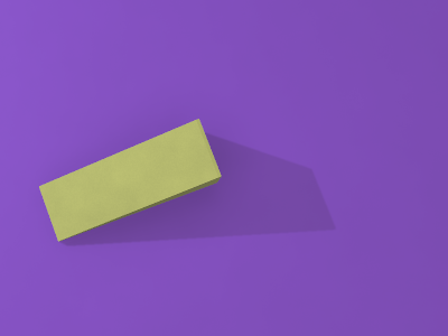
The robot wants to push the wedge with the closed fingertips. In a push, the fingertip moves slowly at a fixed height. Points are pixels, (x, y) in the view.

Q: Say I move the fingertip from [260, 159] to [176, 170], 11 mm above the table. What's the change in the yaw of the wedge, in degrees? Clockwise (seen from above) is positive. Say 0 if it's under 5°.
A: 0
